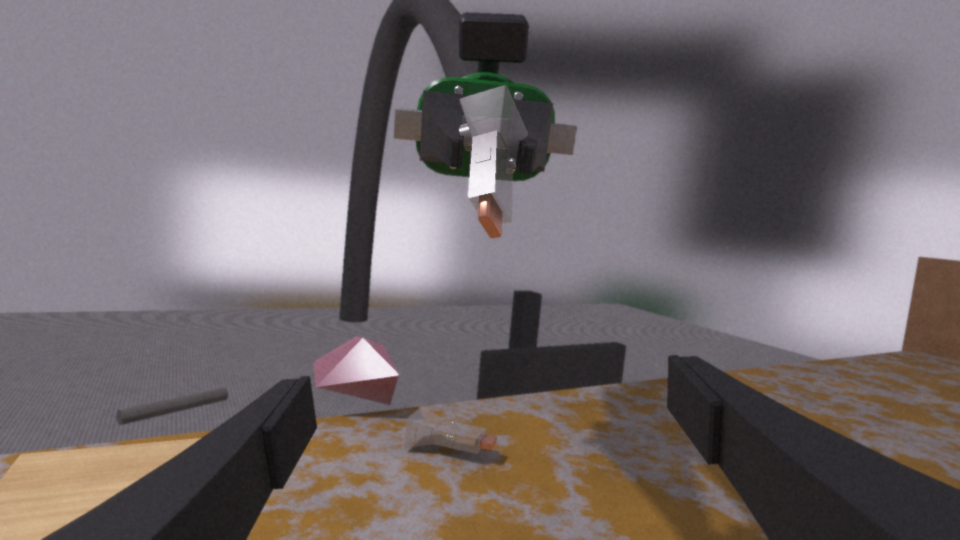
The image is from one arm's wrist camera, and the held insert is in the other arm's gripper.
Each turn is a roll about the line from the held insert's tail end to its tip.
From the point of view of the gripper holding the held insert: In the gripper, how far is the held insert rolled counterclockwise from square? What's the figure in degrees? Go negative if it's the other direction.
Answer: -27
